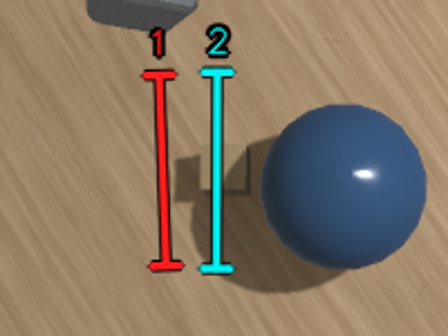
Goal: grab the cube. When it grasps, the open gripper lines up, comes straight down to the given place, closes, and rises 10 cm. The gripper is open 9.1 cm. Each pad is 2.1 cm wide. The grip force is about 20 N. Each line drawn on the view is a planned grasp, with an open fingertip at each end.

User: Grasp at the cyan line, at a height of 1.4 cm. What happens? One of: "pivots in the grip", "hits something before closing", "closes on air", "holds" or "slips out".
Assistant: holds
